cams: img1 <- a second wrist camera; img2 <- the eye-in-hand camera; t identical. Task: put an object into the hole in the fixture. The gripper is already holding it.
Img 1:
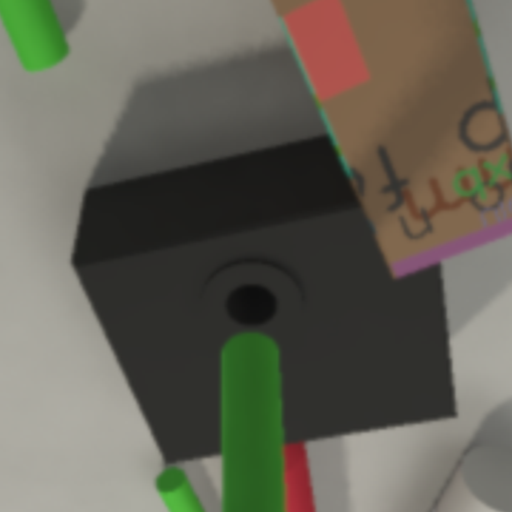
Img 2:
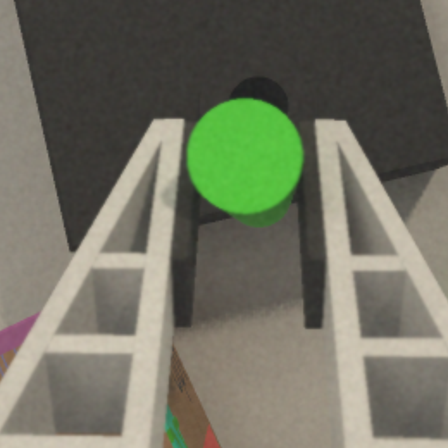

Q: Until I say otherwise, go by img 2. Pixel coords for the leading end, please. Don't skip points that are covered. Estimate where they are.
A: (258, 194)
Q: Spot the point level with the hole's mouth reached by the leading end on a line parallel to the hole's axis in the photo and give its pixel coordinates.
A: (257, 203)
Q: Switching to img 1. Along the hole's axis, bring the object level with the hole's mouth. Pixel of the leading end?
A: (252, 233)
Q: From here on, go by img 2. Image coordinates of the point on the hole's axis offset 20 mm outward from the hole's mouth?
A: (259, 92)
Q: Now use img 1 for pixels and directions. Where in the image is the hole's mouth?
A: (251, 305)
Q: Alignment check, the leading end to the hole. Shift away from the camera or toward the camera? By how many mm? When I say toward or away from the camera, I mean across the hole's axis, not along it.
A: away, 19.5 mm
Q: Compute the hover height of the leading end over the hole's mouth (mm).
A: 38.8 mm
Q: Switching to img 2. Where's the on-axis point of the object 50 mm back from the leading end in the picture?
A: (251, 174)
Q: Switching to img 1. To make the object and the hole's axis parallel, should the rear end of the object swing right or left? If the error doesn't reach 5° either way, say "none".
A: none
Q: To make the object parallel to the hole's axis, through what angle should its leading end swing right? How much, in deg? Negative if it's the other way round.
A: 1.5
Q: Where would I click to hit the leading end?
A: (250, 354)
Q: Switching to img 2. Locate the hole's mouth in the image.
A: (258, 106)
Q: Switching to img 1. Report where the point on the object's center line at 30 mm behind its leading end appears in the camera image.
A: (253, 472)
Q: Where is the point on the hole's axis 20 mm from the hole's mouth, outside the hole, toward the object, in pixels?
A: (250, 364)
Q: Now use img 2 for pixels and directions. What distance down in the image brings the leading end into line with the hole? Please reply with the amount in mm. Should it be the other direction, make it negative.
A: -19.5
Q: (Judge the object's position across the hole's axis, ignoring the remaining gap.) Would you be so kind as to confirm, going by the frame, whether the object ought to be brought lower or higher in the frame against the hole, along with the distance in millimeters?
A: Higher, 19.5 mm
